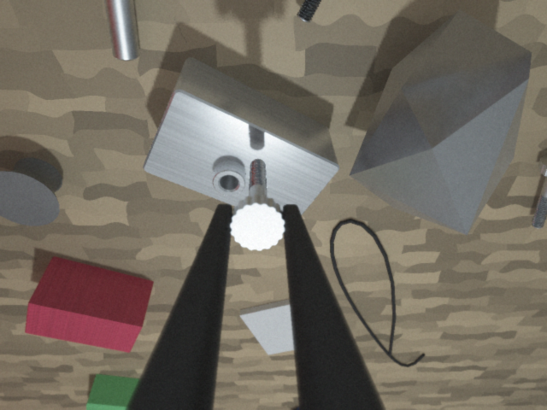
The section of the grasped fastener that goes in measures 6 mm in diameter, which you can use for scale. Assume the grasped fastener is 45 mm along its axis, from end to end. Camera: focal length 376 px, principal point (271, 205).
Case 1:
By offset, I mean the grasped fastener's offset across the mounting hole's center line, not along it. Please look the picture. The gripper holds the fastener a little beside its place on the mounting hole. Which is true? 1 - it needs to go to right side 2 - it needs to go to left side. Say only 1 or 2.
2

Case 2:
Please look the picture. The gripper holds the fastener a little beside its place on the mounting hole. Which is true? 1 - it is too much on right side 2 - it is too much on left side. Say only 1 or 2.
1

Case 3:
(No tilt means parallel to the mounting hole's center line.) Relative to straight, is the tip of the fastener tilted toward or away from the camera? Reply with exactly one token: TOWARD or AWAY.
AWAY

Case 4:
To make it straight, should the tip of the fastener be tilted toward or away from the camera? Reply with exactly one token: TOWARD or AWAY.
TOWARD

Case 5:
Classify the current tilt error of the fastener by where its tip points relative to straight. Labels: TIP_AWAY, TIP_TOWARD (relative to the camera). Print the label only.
TIP_AWAY

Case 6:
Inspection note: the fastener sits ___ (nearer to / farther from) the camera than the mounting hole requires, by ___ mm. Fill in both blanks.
Nearer to, 11 mm
